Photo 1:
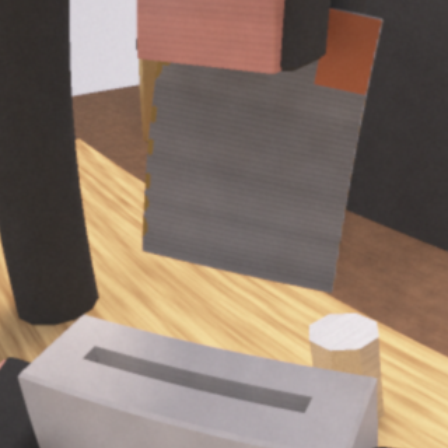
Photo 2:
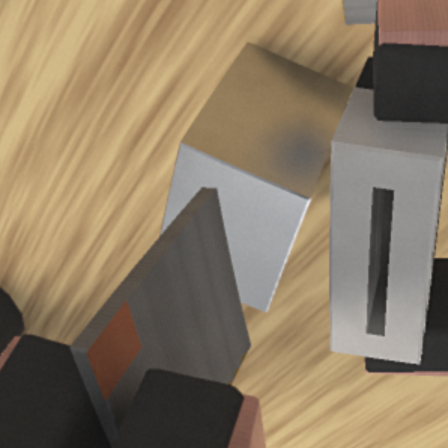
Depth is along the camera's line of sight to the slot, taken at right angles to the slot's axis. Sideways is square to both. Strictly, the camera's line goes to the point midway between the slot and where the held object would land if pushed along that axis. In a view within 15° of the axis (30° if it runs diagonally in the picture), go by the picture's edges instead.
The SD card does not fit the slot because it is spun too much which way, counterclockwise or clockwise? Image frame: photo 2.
counterclockwise
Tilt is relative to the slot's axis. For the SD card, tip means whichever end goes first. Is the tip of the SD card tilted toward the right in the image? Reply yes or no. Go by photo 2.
yes
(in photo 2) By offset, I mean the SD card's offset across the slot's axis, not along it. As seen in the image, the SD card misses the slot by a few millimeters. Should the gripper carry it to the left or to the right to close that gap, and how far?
To the right, 18 mm
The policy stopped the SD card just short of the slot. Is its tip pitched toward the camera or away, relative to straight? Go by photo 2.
Its tip is pitched away from the camera.
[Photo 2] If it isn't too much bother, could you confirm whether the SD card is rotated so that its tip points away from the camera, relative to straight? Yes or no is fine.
Yes
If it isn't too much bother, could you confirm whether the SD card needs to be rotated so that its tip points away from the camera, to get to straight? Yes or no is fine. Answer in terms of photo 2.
No
